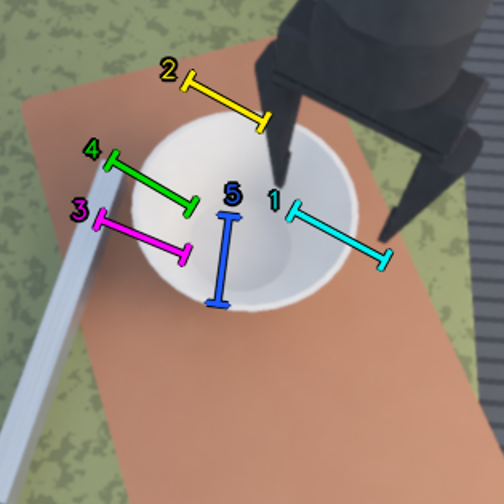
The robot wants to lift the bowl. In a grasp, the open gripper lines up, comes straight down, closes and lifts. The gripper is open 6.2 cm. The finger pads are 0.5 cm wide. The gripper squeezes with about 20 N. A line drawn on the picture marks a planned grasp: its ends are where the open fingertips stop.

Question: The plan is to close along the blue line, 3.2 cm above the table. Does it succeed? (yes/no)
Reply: no
